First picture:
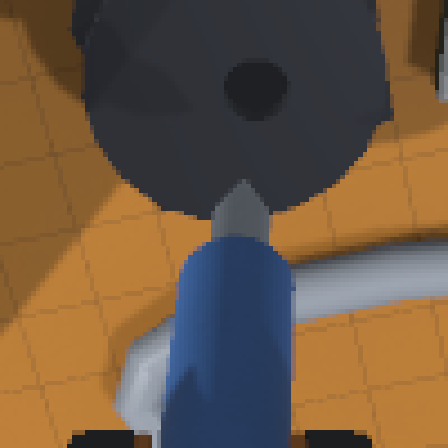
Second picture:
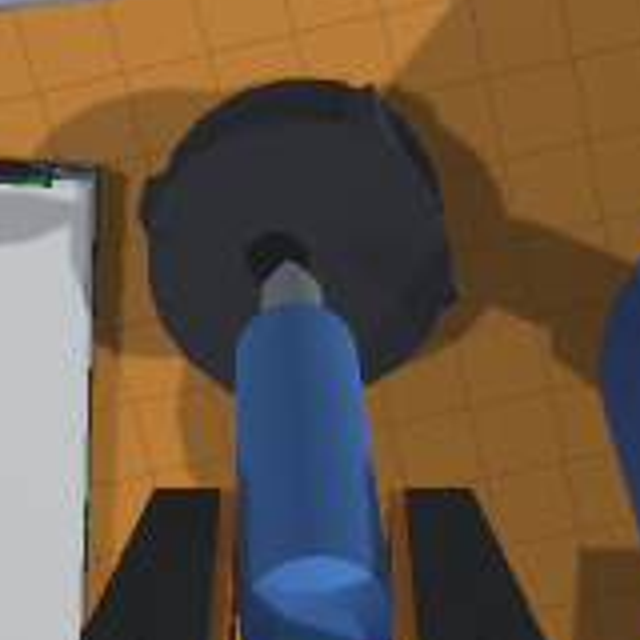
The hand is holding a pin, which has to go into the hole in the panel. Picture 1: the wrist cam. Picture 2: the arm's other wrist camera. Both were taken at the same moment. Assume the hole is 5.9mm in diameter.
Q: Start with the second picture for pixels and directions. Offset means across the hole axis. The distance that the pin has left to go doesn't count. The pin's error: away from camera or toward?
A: Toward the camera.
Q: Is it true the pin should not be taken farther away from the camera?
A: No
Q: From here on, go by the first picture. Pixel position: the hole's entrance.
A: [256, 90]
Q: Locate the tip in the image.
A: [243, 183]
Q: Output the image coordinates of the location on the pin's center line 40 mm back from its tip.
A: [226, 418]
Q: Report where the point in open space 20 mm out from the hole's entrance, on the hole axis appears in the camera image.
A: [259, 184]
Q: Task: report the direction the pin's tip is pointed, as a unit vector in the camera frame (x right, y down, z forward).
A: [0.04, -0.52, 0.85]
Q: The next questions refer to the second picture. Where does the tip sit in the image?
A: [288, 264]
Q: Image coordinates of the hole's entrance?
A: [276, 262]
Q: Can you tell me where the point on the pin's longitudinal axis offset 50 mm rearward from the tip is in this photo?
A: [311, 554]
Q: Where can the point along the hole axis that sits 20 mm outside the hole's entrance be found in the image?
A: [273, 351]
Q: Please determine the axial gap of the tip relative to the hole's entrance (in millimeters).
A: 11 mm
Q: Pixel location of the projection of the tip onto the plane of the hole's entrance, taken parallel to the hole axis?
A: [290, 220]
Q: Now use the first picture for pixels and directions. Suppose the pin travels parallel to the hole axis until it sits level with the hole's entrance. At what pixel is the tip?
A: [242, 132]
